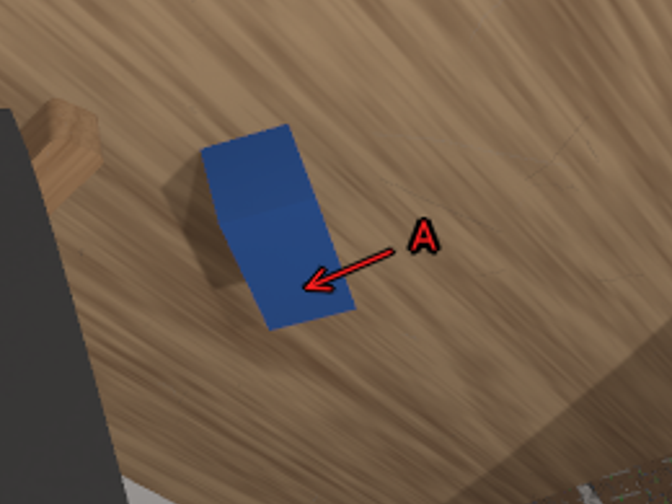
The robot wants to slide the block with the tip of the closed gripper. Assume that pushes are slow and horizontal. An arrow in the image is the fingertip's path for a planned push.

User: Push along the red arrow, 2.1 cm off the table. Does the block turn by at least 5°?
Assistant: Yes.
